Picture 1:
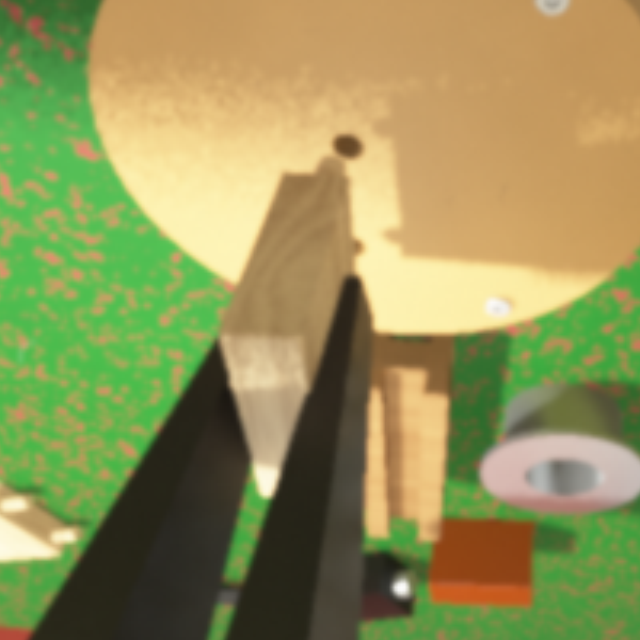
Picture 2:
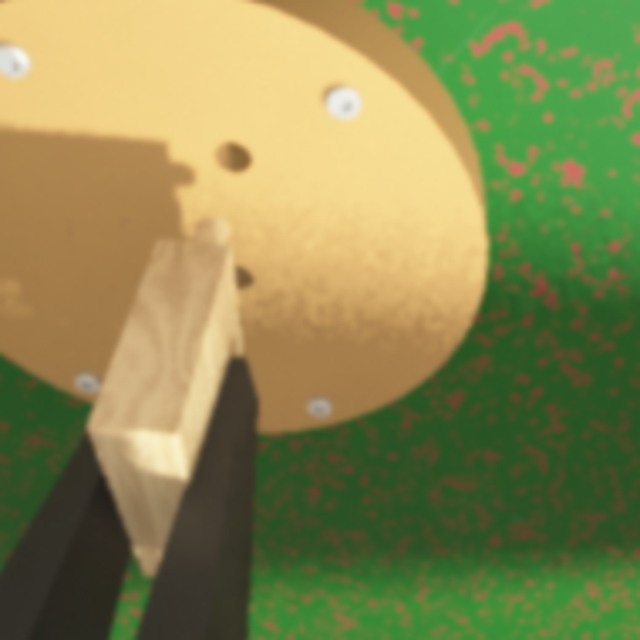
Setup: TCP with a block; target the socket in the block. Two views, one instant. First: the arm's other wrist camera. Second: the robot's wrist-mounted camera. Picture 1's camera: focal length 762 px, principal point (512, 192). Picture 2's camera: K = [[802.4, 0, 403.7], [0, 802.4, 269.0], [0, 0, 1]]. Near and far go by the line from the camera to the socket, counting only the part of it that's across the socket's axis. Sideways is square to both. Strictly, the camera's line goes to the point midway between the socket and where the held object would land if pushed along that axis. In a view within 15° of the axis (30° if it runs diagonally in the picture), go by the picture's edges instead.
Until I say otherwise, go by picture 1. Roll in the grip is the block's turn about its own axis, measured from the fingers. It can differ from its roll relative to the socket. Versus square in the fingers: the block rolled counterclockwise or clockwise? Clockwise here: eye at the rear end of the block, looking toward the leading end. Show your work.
Across its leading end, its midline runs from (325, 223) to (352, 225)
Square in the fingers, that would run from (325, 224) to (352, 223)
So it's rolled about 8° clockwise
=> Clockwise
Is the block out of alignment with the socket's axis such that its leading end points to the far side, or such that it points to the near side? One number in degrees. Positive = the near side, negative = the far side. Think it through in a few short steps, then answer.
Leading end at (338, 224)
30 mm back along its center line: (298, 359)
If it were straight, that would be at (298, 364)
The difference has a component of 5.3 px to the near side
At about 3.63 px/mm, that's 5.3 / 3.63 = 1.5 mm
Its rear end leans asin(1.5 / 30) = 3° that way, so its leading end points to the far side
=> -3
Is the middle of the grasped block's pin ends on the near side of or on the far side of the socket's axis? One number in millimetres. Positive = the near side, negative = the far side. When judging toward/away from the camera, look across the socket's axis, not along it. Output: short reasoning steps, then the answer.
Picture 1: leading end at (338, 224), socket at (350, 200)
Picture 2: leading end at (222, 285), socket at (235, 221)
Let g be the gap along the axis, d the offset away from picture 1's camera, and s the offset to the right in picture 1
s ≈ -0.8 mm
In picture 1 it looks 4.7 mm out along the axis: 0.72 g + 0.7 d = 4.7
In picture 2 it looks 10.9 mm out along the axis: 0.67 g - 0.74 d + 0.02 s = 10.9
Solving: g = 11.1 mm, d = -4.7 mm
=> 4.7
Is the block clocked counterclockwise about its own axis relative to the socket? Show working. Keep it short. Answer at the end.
Across its leading end, its midline runs from (325, 223) to (352, 225)
Matched to the socket, that would run from (325, 222) to (352, 225)
So it's rolled about 2° counterclockwise
=> Yes
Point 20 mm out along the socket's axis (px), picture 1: (328, 278)
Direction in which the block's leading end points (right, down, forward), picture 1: [0.03, -0.65, 0.76]
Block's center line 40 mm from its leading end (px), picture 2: (160, 504)
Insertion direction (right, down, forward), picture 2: [0.04, -0.69, 0.73]
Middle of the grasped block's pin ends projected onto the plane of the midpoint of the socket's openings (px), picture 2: (234, 241)
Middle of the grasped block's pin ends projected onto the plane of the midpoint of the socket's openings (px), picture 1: (350, 182)
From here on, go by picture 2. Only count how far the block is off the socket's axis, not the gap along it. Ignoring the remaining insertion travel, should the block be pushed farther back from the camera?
No.
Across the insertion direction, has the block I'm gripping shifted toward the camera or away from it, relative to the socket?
It has shifted away from the camera.
